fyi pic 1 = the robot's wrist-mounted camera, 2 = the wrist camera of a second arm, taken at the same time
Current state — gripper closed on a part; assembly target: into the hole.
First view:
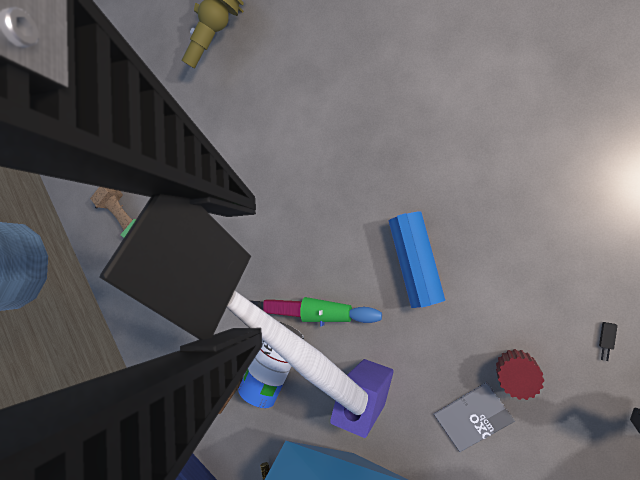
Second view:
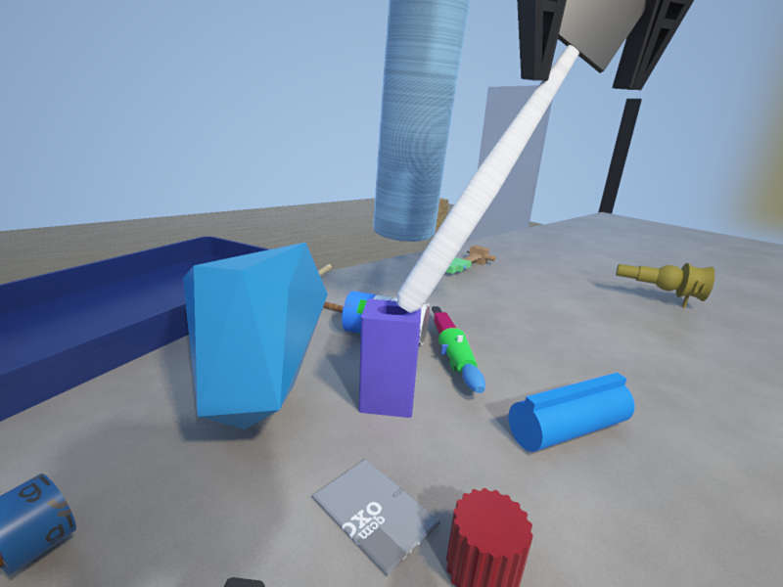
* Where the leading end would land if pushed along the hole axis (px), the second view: [403, 315]
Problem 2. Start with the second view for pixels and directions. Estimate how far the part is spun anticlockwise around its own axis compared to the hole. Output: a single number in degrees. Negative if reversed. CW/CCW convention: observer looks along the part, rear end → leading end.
6
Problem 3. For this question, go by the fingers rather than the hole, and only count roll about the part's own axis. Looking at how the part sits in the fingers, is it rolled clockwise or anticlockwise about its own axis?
Clockwise
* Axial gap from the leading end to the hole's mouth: 3.5 mm
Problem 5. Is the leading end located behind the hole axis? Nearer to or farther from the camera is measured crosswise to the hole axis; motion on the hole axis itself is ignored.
No
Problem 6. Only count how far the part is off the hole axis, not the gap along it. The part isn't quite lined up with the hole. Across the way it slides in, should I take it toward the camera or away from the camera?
away
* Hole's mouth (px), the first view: [353, 408]
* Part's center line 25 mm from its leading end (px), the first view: [344, 390]
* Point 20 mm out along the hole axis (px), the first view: [342, 422]
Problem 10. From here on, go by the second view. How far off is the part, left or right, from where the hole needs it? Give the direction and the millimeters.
5.0 mm right
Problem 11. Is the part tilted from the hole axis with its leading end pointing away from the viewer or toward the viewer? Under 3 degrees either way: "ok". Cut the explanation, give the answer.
Toward
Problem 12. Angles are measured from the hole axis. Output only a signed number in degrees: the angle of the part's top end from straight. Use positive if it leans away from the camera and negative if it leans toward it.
16
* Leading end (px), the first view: [362, 404]
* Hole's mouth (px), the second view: [392, 310]
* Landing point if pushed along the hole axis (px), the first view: [363, 402]
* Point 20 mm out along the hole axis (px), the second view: [395, 267]
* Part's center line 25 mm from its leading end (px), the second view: [436, 258]
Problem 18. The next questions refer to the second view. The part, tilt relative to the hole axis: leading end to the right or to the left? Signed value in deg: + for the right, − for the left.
-29
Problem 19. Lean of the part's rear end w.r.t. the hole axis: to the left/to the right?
Right
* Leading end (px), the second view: [404, 308]
